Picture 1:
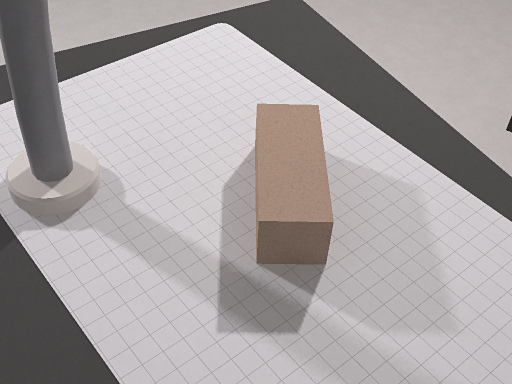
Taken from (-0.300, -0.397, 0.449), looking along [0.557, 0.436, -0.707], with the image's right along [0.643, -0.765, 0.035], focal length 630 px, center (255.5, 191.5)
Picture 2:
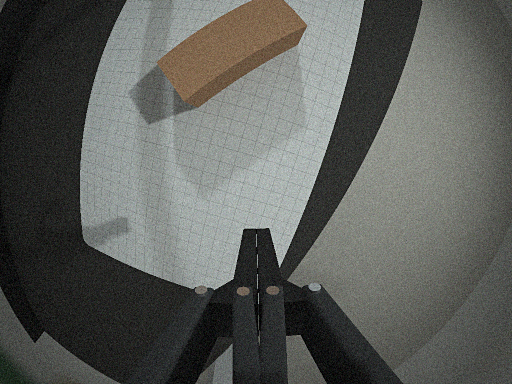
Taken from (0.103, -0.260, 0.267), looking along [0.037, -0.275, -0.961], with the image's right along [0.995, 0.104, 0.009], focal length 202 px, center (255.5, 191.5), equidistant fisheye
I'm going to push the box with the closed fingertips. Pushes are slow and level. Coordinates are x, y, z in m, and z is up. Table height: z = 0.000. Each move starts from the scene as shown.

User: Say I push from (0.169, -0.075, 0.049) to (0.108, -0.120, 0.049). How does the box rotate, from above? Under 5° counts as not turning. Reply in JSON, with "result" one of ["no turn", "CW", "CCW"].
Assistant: {"result": "no turn"}

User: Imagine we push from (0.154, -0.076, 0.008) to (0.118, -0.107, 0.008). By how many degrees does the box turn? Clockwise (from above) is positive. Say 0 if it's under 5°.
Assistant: 0

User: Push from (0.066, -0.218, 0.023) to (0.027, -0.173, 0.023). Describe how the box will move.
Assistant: It slides, and turns clockwise by about 30° (seen from above).

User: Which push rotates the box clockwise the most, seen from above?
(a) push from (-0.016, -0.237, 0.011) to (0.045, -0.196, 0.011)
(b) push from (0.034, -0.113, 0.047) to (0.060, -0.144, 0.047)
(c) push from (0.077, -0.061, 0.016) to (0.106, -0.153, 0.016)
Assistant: (c)

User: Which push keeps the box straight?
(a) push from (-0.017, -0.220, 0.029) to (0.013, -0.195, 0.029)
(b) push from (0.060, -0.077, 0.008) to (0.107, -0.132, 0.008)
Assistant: (a)
